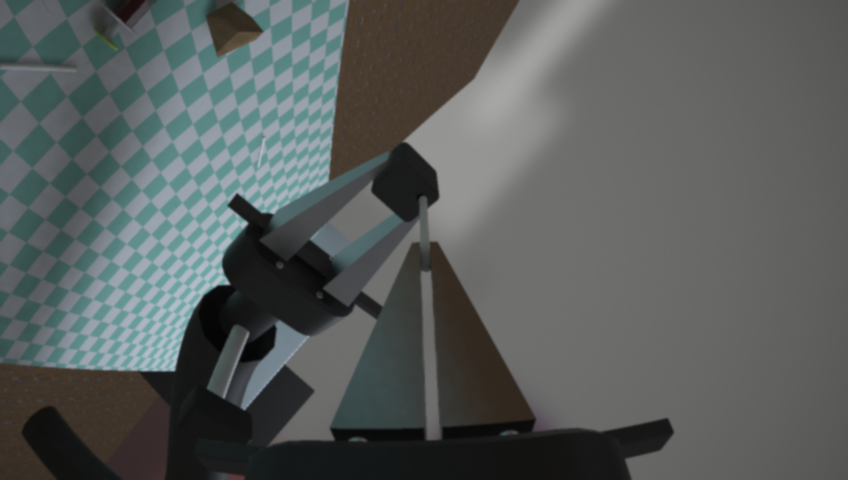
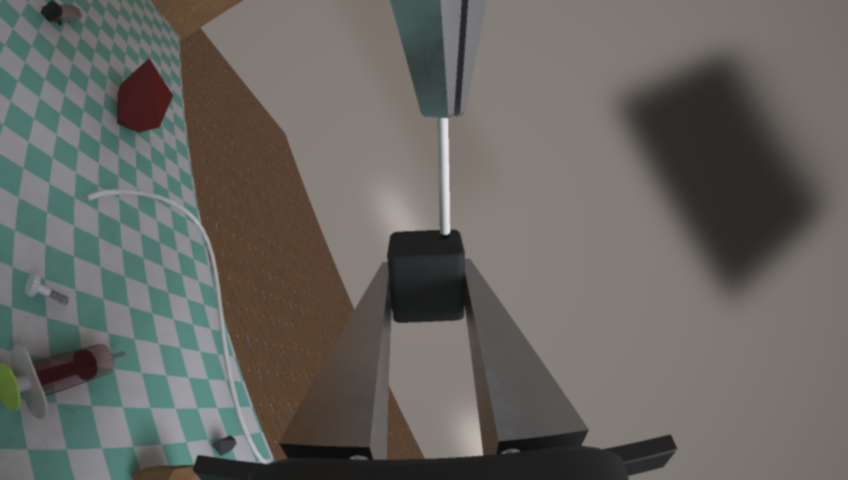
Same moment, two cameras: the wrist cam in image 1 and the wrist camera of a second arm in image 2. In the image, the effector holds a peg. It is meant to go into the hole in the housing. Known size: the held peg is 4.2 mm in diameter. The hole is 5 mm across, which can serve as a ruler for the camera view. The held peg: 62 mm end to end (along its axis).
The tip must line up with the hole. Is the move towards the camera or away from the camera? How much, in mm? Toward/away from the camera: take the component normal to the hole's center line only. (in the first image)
Towards, 0.2 mm

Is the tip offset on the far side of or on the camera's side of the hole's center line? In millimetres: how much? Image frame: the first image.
Far side, 0.2 mm
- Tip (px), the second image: (444, 233)
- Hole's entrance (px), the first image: (420, 197)
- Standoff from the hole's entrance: 1.1 mm
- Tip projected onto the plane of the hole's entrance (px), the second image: (444, 236)
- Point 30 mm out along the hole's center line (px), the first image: (421, 227)

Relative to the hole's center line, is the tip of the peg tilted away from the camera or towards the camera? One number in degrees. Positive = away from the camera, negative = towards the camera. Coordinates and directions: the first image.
0
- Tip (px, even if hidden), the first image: (423, 198)
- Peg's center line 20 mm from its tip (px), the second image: (443, 187)
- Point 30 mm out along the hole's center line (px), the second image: (441, 166)
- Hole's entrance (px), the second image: (442, 236)
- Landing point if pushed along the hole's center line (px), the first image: (423, 197)
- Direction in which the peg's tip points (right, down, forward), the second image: [0.03, 0.90, 0.43]
